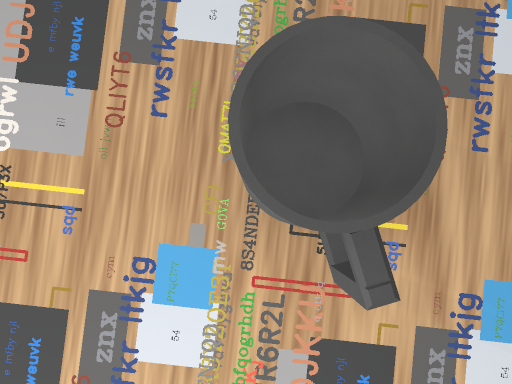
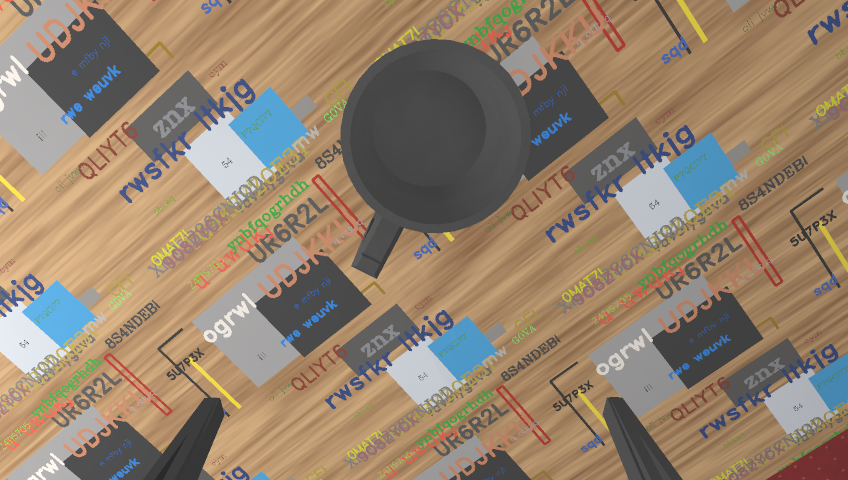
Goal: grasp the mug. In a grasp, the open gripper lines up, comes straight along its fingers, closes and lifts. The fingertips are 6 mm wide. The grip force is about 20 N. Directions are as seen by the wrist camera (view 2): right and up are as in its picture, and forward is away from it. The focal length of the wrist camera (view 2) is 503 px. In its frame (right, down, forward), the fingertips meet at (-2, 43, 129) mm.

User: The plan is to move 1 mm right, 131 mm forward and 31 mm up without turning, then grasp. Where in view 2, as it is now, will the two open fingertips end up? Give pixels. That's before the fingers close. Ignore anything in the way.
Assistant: (327, 262) and (516, 263)

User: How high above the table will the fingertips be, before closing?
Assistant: 37 mm

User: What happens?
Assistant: The fingers miss it, and close on air.

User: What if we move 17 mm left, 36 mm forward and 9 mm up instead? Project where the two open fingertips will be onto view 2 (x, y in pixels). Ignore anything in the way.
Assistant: (214, 340) and (513, 340)

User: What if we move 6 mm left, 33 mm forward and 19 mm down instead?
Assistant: (246, 430) and (550, 429)
